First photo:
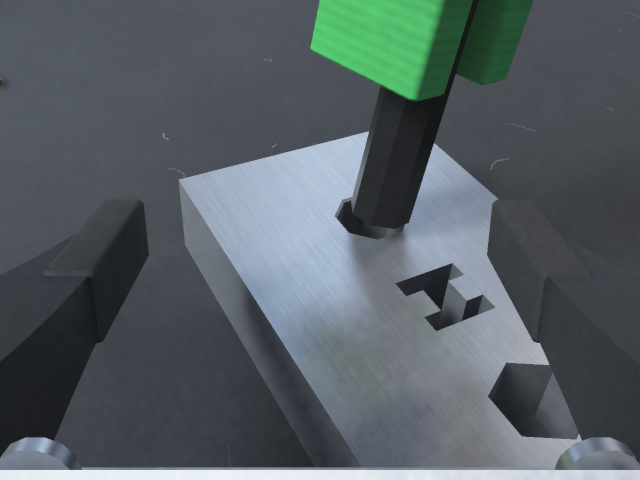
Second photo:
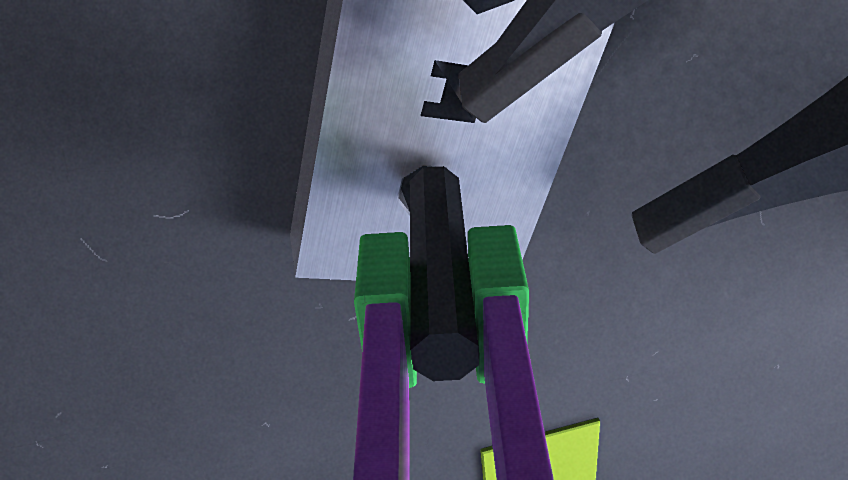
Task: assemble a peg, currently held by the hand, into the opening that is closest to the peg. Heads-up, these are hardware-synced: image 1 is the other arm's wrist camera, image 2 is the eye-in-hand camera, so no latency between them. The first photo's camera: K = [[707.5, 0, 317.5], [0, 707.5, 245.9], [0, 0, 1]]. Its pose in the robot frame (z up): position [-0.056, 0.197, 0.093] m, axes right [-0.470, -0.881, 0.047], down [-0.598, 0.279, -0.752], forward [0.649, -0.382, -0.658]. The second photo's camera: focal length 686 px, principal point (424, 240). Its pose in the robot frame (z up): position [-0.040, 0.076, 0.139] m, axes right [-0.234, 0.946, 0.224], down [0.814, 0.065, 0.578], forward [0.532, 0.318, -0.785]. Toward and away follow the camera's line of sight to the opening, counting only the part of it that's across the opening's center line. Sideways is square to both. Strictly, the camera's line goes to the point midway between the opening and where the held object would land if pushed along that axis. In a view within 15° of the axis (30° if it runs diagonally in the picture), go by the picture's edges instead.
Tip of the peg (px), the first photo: (379, 212)
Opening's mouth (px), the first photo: (371, 215)
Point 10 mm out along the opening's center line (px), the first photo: (376, 175)
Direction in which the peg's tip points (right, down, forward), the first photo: [-0.20, 0.82, 0.53]
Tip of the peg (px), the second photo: (434, 187)
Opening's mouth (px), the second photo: (427, 191)
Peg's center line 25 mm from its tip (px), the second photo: (438, 252)
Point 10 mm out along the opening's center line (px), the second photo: (437, 214)
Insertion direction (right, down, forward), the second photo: [-0.22, -0.58, 0.78]
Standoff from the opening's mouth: 3.1 mm
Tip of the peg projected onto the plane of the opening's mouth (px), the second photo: (431, 181)
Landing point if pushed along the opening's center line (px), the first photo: (378, 224)

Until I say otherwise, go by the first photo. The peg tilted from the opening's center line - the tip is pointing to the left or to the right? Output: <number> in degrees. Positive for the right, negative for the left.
-7.3

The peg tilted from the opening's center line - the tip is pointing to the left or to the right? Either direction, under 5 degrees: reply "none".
Left

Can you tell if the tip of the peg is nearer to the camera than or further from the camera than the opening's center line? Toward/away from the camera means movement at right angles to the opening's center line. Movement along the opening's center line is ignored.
Nearer

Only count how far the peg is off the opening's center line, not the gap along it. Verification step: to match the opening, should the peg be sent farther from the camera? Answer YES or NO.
YES

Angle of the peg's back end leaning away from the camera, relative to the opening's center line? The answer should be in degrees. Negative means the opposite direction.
9.3

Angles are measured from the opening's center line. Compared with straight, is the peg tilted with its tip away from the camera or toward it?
It's tilted with its tip toward the camera.
